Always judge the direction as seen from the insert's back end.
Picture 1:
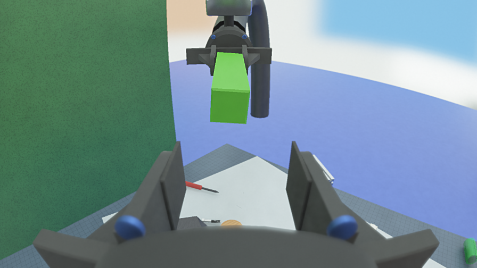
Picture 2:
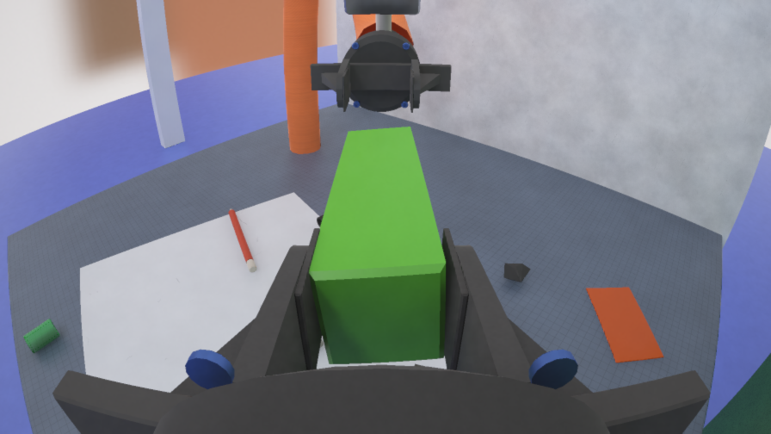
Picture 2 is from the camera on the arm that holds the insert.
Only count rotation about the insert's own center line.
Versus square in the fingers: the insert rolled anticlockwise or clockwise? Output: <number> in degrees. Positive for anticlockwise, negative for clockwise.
4
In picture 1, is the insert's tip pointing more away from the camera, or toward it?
Toward
